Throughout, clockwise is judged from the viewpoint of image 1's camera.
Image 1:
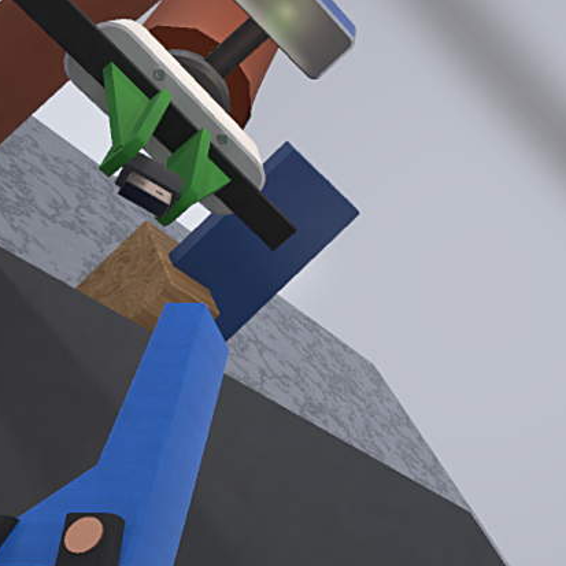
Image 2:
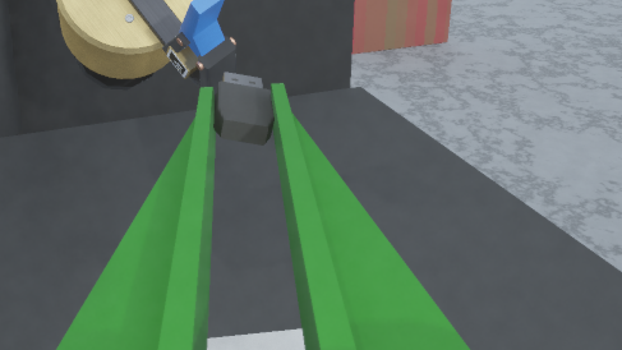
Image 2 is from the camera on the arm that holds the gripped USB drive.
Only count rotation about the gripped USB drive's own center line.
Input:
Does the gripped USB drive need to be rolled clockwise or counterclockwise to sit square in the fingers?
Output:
Clockwise
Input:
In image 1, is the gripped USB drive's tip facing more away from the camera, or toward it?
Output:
Toward
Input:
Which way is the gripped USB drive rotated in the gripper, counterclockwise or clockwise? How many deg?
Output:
Counterclockwise, 14 deg
